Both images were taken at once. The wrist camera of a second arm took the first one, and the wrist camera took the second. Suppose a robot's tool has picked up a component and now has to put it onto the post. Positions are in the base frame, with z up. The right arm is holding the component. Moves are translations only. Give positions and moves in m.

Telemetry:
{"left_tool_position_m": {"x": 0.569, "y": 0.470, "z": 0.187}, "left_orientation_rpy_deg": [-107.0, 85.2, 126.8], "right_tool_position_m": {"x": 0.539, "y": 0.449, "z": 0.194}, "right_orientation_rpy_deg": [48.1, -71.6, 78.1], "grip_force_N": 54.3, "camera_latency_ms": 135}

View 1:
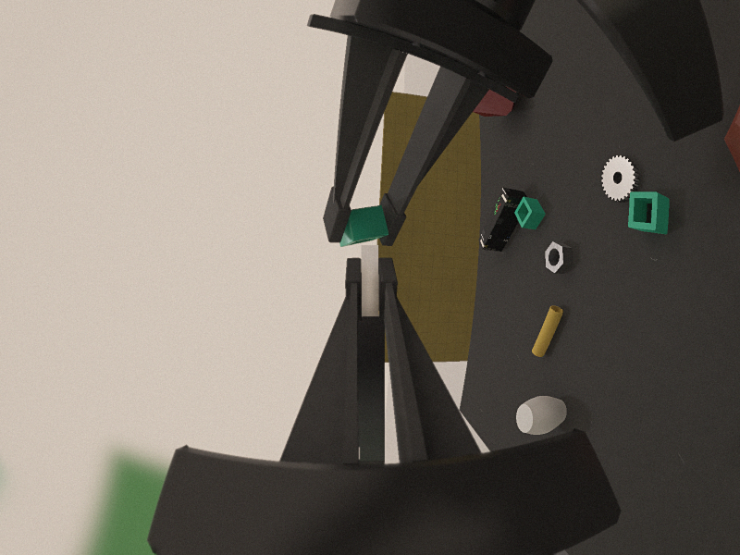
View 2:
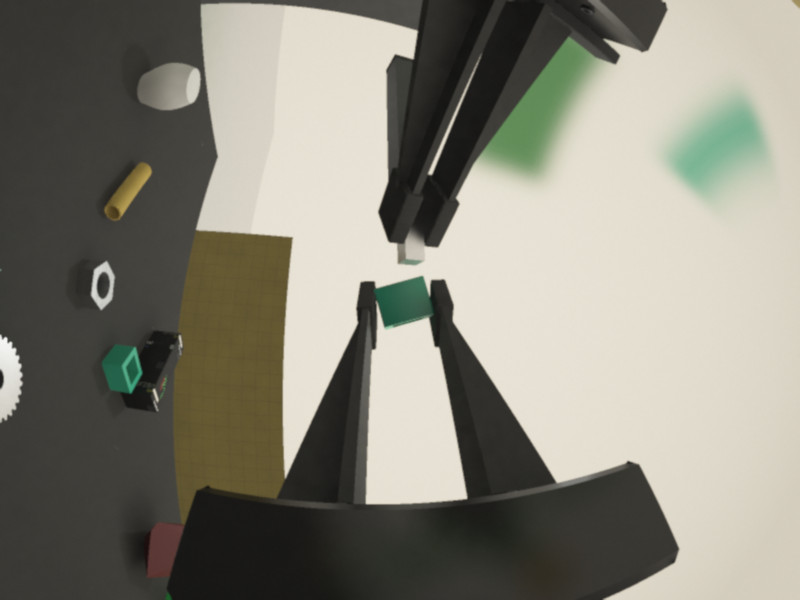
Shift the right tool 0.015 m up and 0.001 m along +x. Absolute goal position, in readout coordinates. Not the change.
{"x": 0.540, "y": 0.449, "z": 0.209}
